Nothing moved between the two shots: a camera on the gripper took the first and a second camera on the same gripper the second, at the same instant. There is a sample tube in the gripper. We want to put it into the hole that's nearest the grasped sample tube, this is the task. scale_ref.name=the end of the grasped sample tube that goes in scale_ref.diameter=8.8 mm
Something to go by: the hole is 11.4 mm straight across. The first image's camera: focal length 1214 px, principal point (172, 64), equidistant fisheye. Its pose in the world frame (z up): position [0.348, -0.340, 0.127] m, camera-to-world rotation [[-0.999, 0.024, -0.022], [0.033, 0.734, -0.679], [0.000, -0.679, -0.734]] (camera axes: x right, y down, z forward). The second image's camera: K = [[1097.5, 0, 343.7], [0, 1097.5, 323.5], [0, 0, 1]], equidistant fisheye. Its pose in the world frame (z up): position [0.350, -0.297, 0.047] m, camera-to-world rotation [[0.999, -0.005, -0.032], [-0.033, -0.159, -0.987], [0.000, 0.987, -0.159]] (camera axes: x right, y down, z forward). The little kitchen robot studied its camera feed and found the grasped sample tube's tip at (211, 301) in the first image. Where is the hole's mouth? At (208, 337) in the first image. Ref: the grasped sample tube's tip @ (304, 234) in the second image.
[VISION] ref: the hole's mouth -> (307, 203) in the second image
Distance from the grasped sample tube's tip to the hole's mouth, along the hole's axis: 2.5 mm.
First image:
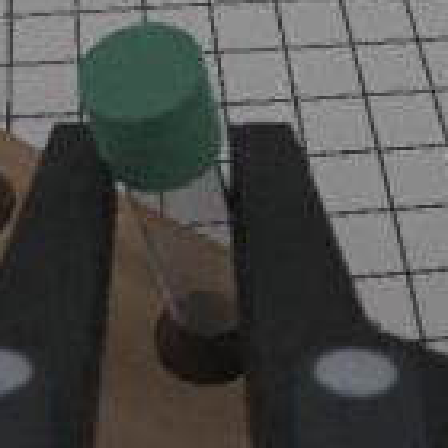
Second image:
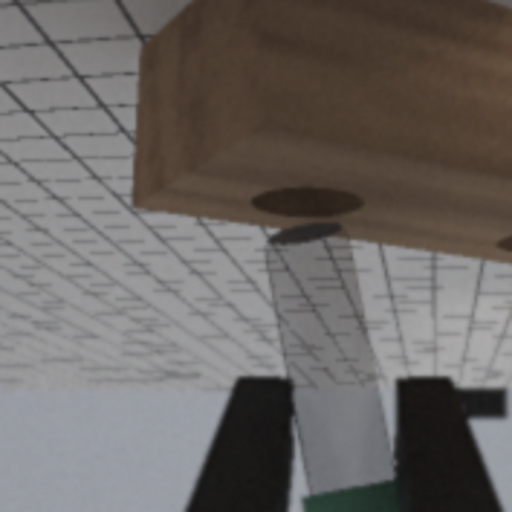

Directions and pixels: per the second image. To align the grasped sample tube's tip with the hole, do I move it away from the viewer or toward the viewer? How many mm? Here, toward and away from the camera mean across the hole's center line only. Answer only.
Toward, 2.9 mm
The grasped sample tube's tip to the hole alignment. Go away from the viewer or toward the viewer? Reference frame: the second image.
Toward
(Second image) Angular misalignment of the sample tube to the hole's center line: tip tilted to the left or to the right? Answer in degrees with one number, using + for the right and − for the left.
-11
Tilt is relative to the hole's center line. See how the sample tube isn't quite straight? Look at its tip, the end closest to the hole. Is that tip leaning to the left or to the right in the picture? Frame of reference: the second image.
Left
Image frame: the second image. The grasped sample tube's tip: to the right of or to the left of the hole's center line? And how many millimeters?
Left, 0.2 mm
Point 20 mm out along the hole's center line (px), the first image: (213, 227)
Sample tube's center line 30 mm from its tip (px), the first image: (153, 114)
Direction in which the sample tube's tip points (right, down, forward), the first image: [0.19, 0.67, 0.72]
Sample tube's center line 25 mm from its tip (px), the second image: (351, 476)
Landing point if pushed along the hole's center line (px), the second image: (305, 210)
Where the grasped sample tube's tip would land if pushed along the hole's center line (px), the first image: (211, 313)
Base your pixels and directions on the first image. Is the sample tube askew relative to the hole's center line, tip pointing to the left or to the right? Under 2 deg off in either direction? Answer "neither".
Right
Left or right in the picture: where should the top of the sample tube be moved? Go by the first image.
Right
